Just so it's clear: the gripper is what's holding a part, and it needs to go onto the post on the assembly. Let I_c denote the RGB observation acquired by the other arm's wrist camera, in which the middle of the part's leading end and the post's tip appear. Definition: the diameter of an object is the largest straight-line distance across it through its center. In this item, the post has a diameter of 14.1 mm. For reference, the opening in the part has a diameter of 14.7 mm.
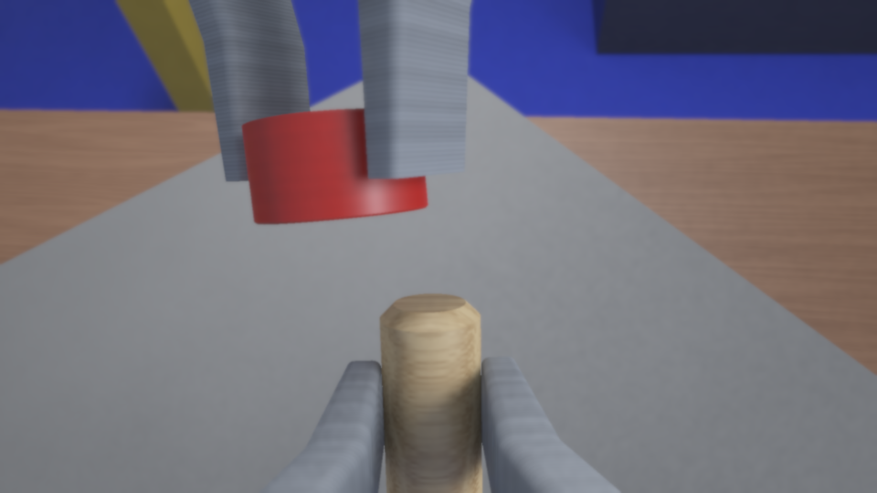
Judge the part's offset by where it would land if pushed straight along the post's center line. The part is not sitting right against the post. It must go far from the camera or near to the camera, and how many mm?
Near to the camera, by 2.4 mm.
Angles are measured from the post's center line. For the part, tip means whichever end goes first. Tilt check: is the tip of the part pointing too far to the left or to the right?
right
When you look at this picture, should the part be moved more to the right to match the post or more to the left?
right
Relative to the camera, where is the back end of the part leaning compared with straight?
Away from the camera
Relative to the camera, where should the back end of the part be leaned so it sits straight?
Toward the camera
